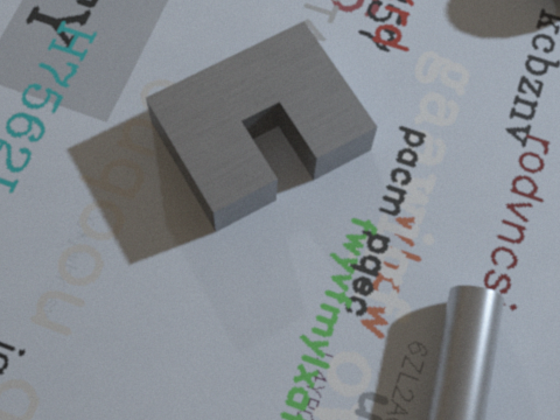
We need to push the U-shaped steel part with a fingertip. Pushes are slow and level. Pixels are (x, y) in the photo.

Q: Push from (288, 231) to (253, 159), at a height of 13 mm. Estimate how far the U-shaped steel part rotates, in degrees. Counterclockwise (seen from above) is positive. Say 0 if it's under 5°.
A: -12
